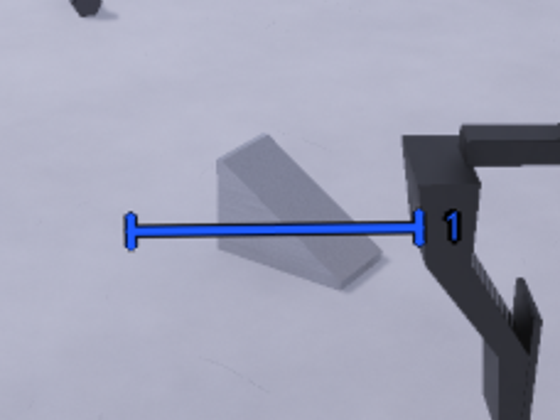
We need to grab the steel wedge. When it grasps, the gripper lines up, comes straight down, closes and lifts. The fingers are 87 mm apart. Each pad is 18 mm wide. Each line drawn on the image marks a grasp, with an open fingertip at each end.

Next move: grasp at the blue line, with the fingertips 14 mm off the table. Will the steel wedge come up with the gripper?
No
